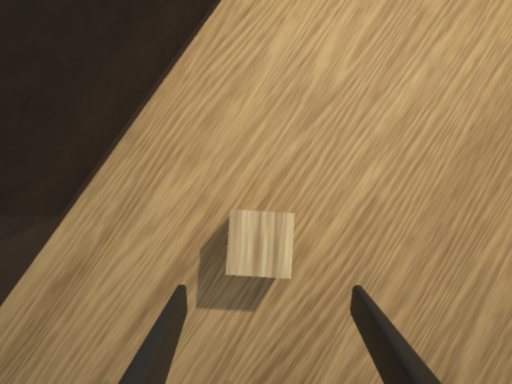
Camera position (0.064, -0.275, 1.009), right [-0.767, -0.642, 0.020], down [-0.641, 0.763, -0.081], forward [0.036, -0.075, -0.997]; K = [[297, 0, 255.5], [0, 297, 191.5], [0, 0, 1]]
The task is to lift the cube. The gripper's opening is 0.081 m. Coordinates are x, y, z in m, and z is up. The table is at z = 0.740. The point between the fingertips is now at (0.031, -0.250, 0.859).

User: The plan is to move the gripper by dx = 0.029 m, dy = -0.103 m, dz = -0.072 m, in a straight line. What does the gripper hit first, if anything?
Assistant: Nothing

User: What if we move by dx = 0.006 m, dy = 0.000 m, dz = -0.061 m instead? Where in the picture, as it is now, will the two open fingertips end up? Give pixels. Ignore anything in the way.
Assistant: (199, 268) and (315, 269)

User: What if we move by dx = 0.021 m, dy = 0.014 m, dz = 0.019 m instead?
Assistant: (116, 305) and (307, 305)

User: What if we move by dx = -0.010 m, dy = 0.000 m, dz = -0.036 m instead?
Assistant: (211, 292) and (343, 293)

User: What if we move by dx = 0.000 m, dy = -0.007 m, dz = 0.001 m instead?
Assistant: (196, 287) and (360, 288)

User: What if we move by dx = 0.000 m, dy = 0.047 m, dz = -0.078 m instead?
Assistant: (166, 320) and (276, 320)

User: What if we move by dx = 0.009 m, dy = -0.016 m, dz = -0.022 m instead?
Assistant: (201, 255) and (343, 255)

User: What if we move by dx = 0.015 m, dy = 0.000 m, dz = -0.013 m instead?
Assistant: (170, 273) and (321, 273)
